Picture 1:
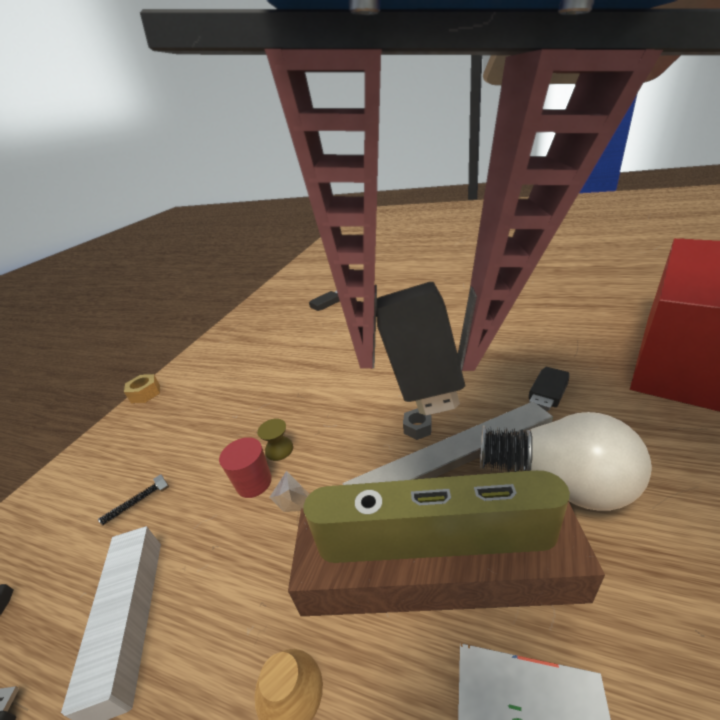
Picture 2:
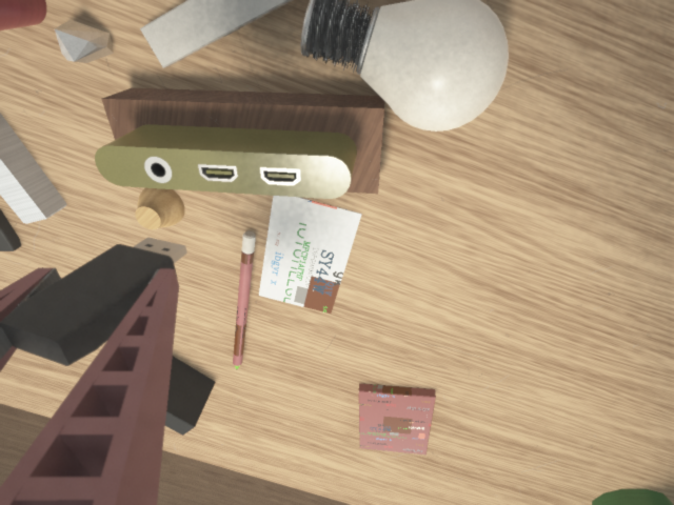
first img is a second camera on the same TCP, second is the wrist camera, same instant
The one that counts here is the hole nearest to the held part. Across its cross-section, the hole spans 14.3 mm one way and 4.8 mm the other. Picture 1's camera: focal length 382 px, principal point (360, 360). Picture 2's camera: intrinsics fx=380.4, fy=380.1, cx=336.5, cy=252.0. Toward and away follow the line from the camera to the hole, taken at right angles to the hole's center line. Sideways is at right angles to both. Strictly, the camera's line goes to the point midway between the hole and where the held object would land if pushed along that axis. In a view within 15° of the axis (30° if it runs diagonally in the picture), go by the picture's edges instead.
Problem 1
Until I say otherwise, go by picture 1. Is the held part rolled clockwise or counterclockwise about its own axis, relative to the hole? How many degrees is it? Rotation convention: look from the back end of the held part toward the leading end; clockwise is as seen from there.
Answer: Clockwise, 1°

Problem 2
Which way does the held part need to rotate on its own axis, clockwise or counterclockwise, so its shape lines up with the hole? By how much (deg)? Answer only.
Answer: Counterclockwise, 1°

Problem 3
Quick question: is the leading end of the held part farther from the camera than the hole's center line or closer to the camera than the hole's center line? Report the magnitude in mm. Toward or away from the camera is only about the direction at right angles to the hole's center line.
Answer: Closer, 2.1 mm

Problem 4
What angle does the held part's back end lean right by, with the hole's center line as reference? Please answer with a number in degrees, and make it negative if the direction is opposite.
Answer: -12

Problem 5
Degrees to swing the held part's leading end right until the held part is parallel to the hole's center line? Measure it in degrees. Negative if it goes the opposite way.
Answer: -12
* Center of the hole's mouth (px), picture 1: (431, 497)
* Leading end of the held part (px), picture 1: (439, 408)
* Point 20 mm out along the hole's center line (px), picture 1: (429, 466)
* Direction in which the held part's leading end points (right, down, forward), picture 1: [0.33, 0.80, 0.50]
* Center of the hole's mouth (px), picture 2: (218, 173)
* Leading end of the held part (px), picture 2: (168, 247)
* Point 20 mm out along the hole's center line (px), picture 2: (198, 193)
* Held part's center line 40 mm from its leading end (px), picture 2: (50, 332)
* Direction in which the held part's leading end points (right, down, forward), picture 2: [0.32, -0.50, 0.80]
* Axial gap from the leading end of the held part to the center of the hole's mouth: 52.7 mm
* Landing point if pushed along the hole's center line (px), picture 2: (228, 179)
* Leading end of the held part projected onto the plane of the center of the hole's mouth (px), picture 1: (441, 501)

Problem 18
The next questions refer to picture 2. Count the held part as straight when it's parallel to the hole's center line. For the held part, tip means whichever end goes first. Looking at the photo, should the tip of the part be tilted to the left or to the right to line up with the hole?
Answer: To the left.

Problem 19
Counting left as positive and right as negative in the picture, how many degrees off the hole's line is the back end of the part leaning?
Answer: 10°
